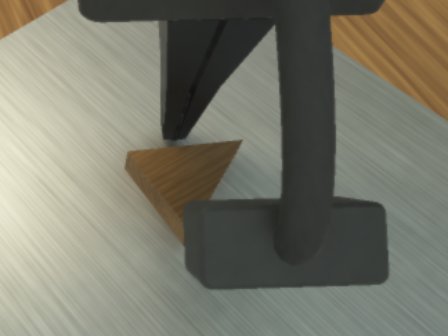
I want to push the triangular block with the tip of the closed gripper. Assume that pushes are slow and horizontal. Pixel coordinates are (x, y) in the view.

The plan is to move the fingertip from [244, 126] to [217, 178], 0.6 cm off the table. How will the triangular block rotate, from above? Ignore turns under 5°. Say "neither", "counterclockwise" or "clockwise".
clockwise
